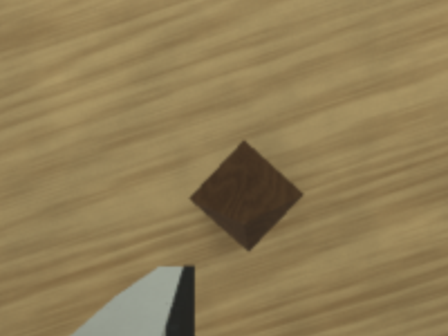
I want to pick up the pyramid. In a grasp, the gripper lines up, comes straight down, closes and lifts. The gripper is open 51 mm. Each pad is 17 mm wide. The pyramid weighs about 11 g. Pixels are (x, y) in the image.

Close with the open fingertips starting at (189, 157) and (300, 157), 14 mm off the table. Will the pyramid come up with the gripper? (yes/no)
no
